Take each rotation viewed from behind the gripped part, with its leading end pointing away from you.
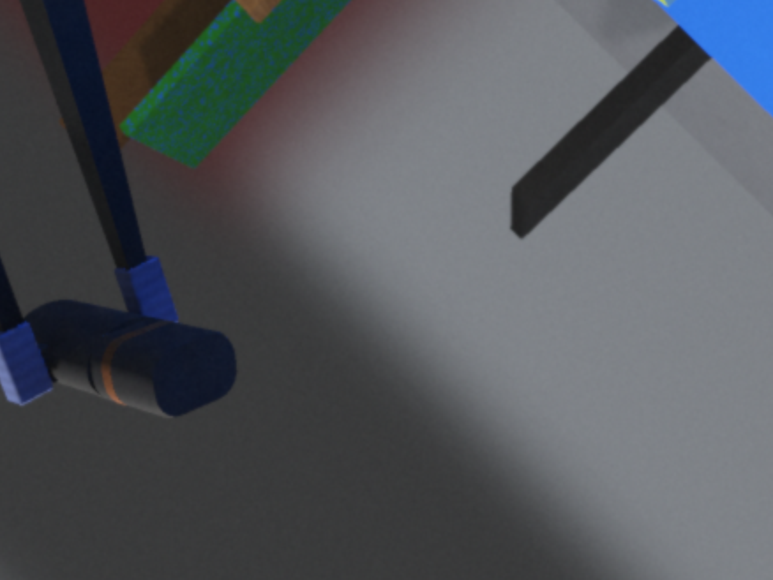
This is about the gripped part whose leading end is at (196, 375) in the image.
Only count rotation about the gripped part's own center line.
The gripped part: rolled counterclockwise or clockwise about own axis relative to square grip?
counterclockwise

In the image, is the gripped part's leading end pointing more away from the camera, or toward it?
toward

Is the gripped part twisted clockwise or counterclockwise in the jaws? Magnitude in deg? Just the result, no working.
8° counterclockwise
